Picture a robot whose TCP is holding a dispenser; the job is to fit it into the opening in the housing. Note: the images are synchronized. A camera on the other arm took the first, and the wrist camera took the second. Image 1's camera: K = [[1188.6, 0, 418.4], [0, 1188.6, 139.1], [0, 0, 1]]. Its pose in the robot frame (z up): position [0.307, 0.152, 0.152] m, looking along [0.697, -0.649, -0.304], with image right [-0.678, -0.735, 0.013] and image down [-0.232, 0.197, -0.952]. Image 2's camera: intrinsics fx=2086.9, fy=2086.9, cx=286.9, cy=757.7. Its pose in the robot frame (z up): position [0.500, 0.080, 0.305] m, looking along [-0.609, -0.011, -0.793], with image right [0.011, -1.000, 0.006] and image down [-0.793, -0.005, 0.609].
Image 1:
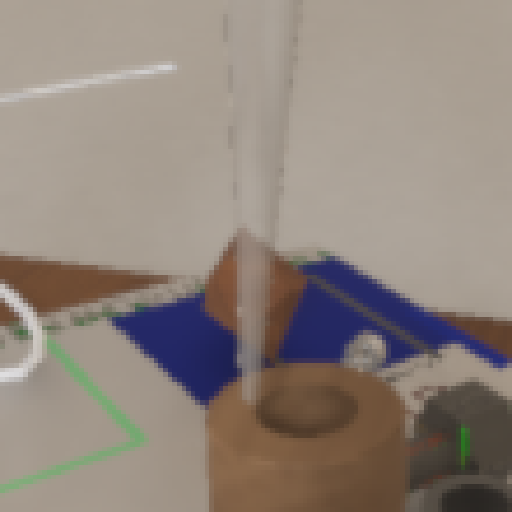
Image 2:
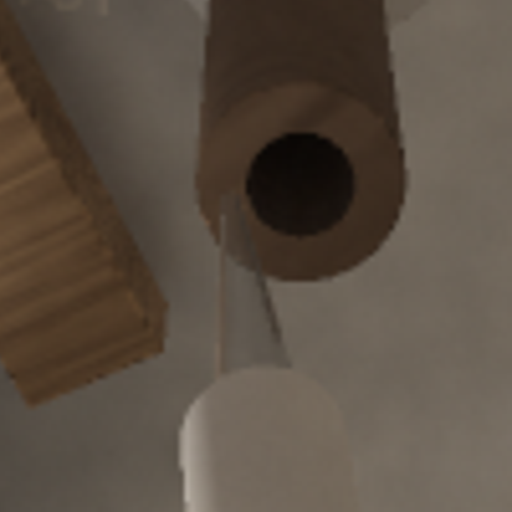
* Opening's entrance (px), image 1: (306, 409)
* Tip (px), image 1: (250, 398)
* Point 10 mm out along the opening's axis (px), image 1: (305, 333)
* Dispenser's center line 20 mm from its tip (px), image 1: (255, 233)
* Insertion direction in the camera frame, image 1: [-0.01, 0.95, 0.30]
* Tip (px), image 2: (230, 199)
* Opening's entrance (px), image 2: (300, 185)
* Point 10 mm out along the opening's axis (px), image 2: (301, 221)
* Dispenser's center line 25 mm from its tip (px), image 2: (243, 296)
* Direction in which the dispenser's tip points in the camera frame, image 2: [-0.08, -0.61, 0.79]
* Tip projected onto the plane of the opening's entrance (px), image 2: (230, 183)
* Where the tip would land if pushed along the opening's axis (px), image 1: (251, 432)
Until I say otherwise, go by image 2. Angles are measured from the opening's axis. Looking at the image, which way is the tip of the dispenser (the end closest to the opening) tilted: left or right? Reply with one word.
left
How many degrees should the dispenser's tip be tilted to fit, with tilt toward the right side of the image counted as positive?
4°
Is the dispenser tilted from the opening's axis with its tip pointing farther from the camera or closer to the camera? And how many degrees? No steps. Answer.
0°
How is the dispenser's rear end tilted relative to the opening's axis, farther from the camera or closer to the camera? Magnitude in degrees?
0°
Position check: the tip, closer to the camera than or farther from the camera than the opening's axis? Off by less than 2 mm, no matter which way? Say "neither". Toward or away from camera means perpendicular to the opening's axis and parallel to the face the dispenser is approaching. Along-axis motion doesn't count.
neither
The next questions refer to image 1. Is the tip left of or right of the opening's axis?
Left
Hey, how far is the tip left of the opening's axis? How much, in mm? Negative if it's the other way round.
6.5
